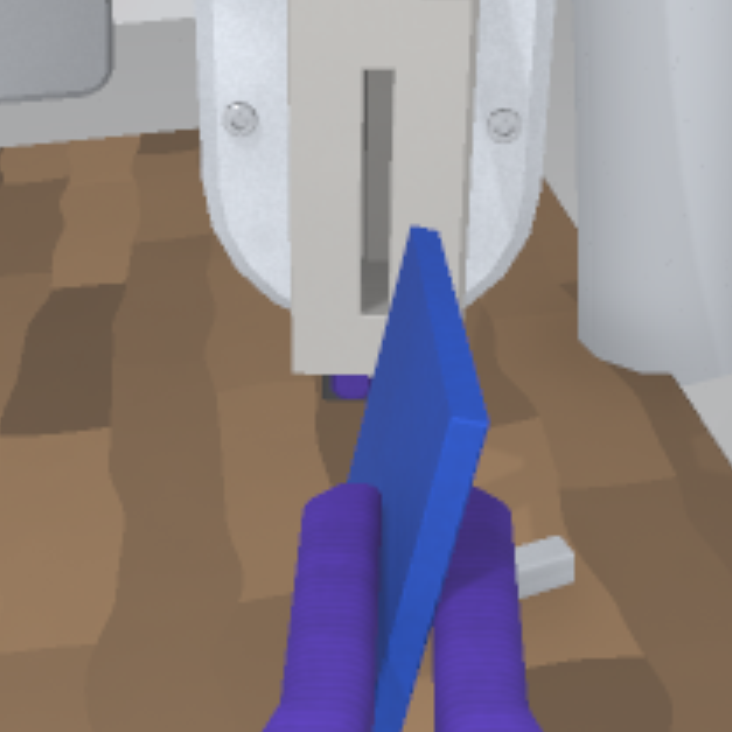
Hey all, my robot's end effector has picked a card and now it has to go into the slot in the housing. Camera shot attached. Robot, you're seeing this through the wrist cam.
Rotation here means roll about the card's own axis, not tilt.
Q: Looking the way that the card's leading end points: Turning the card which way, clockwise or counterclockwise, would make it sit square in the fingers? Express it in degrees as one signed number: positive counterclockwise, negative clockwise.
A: 13
